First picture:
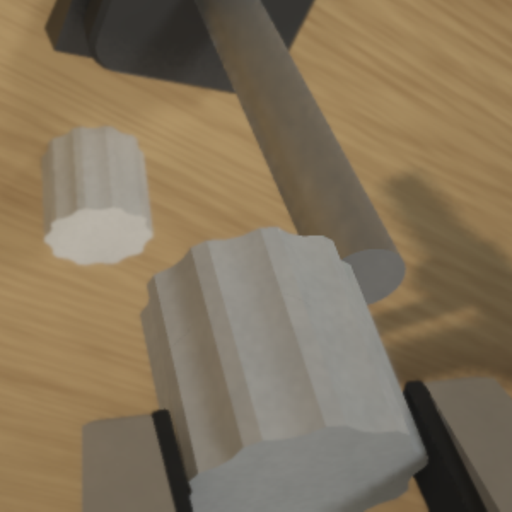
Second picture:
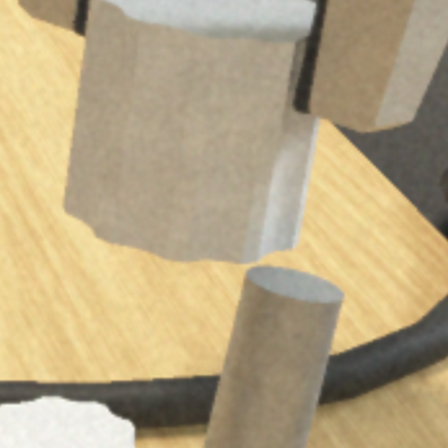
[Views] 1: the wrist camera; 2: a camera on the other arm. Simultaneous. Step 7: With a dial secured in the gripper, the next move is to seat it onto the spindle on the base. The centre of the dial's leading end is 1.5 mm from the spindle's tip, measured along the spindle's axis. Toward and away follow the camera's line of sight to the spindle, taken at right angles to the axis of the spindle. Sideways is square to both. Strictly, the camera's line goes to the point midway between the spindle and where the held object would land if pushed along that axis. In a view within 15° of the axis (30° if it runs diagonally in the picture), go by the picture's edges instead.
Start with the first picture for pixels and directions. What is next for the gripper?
Tilt the dial's tail end 3° to the right and 7° toward the viewer, pivoting on its leading end. Shift the dial 10.6 mm to the right and 5.7 mm away from the viewer. Then push it straight on.
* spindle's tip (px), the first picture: (364, 278)
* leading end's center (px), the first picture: (244, 294)
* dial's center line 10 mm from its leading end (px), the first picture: (274, 394)
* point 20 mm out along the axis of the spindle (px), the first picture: (458, 470)
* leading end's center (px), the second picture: (182, 214)
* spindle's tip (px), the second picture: (295, 283)
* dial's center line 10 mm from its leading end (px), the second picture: (200, 98)
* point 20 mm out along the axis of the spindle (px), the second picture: (356, 35)
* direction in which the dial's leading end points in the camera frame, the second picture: [-0.16, 0.92, 0.35]
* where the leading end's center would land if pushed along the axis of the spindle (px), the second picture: (178, 231)
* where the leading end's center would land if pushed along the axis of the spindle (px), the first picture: (240, 282)
